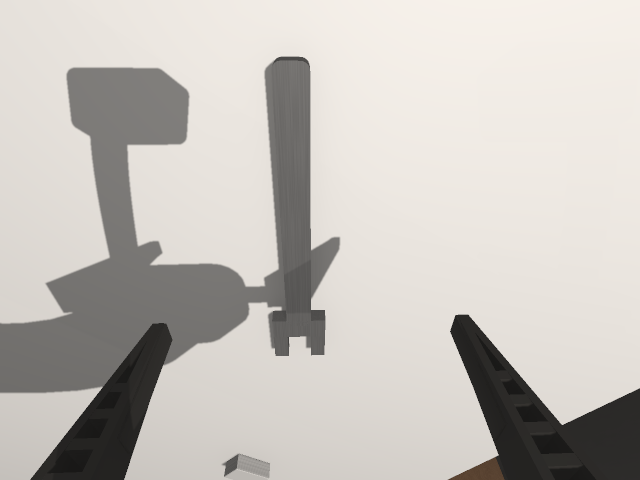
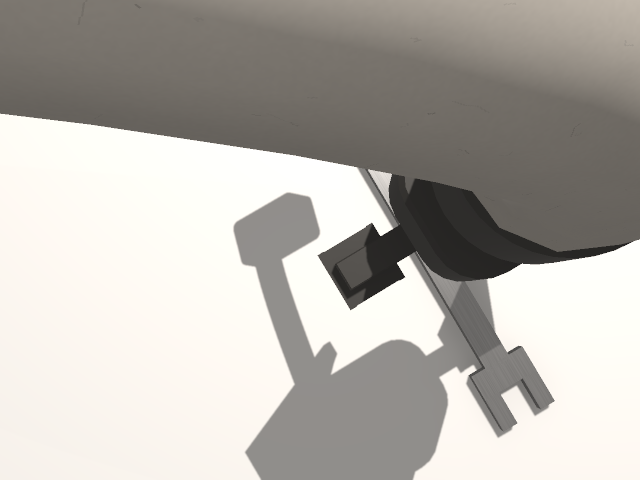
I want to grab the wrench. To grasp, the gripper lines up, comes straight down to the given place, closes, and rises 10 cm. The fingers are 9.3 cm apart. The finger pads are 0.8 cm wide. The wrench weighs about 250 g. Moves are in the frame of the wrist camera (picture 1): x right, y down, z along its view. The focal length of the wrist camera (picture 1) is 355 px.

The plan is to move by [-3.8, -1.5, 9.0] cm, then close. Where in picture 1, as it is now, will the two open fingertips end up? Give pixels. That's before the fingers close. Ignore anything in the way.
[169, 265] and [330, 262]

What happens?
It's held firmly, and lifts cleanly.
